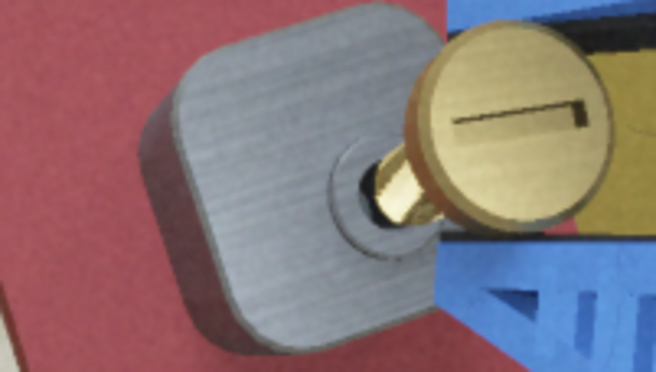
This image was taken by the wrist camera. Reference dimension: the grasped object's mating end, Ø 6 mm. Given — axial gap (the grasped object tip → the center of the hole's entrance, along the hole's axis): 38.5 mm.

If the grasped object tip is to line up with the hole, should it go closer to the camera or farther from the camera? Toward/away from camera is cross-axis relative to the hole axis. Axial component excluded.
farther
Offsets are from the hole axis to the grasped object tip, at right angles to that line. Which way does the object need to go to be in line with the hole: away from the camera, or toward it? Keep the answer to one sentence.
It needs to go away from the camera.
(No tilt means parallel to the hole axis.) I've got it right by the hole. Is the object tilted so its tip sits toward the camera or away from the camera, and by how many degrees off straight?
Tip away from the camera, 8°
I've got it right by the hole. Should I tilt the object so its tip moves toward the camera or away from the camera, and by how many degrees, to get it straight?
Tip toward the camera, 8°
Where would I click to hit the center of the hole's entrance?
(391,194)
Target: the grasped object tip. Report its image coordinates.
(411,187)
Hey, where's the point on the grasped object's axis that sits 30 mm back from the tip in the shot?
(514,127)
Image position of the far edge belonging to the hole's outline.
(421,183)
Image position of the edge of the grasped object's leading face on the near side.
(376,200)
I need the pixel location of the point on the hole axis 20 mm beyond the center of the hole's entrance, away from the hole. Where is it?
(461,168)
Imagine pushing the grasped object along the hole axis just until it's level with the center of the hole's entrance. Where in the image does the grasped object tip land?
(285,233)
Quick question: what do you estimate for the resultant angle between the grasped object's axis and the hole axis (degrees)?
9 degrees
